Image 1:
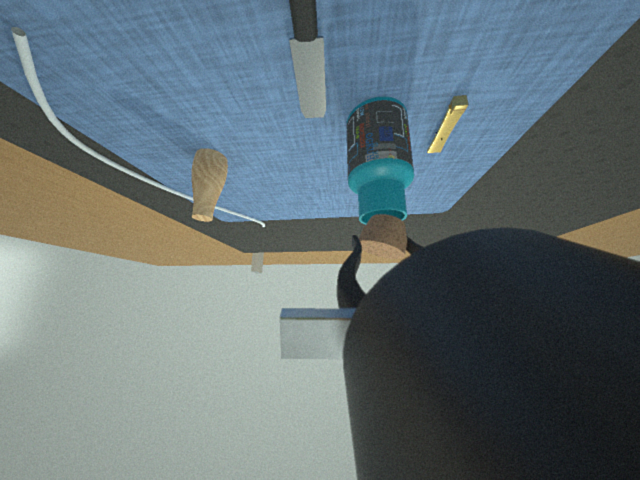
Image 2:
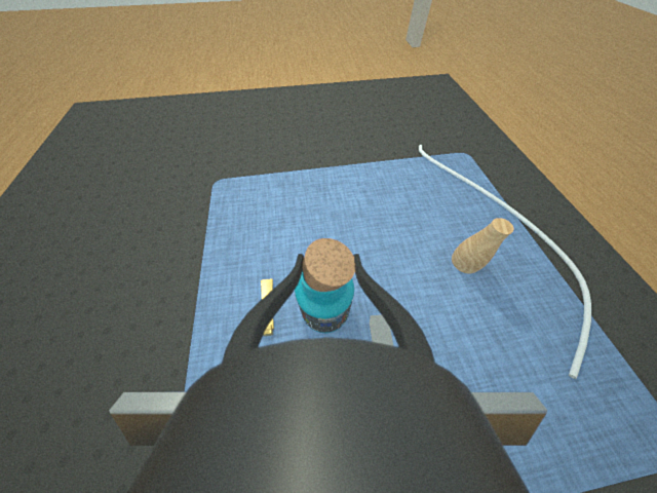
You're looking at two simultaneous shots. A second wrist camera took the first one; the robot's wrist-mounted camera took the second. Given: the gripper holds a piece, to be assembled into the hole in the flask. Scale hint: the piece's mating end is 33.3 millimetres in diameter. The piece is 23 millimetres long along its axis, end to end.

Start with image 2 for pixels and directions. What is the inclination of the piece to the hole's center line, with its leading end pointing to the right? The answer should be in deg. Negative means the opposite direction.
-18

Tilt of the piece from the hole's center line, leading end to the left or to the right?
left

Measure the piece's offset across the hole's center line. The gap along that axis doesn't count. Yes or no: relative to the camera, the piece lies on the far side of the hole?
No

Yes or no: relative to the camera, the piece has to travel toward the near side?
No
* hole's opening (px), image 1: (382, 218)
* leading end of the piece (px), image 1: (387, 222)
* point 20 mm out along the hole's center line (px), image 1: (384, 242)
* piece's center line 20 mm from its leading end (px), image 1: (381, 246)
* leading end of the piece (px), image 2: (321, 275)
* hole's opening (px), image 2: (324, 271)
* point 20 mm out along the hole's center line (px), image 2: (323, 258)
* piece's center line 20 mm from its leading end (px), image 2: (329, 262)
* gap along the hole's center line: 5.9 mm
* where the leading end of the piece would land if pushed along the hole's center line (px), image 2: (321, 278)
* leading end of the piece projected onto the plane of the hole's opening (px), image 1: (387, 215)

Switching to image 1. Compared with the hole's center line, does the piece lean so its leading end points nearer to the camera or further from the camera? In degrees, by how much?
further, 5°

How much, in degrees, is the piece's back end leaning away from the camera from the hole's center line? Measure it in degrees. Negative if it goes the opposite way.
-5
